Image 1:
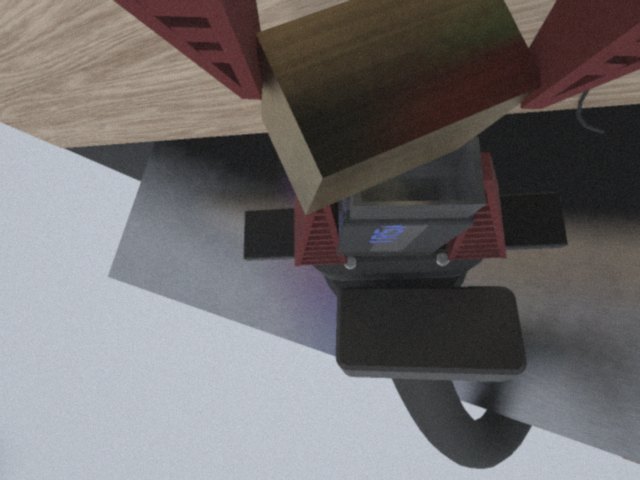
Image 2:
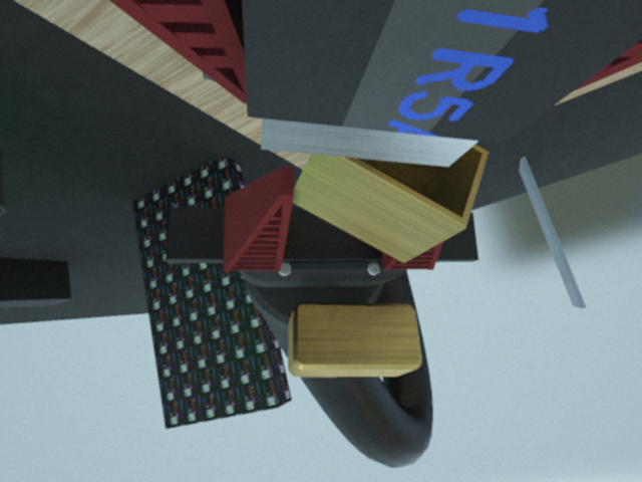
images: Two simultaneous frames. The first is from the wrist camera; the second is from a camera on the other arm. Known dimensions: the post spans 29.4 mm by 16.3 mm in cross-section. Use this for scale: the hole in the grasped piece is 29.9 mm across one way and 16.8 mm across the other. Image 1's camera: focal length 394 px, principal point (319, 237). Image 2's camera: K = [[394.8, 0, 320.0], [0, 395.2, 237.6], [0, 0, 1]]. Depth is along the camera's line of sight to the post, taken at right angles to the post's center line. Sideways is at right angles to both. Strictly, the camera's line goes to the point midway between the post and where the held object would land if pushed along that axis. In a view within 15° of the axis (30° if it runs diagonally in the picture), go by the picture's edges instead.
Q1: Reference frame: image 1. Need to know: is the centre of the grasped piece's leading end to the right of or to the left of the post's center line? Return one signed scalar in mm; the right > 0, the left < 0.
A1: -13.4

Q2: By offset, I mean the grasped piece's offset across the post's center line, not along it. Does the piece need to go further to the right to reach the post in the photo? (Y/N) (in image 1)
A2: Y

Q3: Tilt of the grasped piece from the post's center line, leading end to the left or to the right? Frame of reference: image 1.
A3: Left

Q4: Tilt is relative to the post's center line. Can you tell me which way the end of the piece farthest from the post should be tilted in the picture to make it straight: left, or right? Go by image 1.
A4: Left

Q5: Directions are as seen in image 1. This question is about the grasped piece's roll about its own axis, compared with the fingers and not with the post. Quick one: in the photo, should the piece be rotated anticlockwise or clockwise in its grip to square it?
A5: It should be rotated clockwise in its grip.

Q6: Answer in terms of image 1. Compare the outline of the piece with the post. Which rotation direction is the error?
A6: Counterclockwise

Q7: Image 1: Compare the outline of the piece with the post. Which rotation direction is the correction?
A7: Clockwise

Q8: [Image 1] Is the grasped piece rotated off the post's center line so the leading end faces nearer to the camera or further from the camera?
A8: Further

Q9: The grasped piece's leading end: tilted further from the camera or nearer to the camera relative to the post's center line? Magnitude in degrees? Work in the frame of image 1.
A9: Further, 3 degrees
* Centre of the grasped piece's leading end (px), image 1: (361, 135)
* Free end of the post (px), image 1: (417, 170)
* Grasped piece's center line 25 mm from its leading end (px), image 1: (403, 64)
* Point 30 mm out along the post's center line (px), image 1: (464, 94)
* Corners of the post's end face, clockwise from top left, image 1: (351, 138), (478, 136), (486, 204), (353, 206)
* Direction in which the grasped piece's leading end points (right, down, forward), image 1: [-0.11, 0.12, 0.99]
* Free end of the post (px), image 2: (358, 110)
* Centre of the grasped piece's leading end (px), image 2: (409, 147)
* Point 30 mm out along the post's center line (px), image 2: (326, 179)
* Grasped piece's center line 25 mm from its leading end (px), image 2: (362, 199)
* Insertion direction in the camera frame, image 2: [0.16, -0.22, -0.96]
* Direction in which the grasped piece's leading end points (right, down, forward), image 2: [0.27, -0.32, -0.91]
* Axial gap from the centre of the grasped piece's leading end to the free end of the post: 13.9 mm
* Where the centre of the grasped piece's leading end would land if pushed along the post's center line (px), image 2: (441, 109)
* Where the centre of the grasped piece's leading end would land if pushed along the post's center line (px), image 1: (355, 164)

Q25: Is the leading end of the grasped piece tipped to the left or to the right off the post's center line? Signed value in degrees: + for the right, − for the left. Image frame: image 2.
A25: 3

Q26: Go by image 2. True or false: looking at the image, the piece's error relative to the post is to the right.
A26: True

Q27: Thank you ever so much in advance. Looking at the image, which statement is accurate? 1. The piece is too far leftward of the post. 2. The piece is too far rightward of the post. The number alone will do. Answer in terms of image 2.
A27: 2

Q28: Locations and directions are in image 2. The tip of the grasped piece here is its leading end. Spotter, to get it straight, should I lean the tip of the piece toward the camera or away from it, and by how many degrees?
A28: Toward the camera, 9°

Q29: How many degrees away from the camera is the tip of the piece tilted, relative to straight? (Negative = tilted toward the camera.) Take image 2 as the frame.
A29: 9°
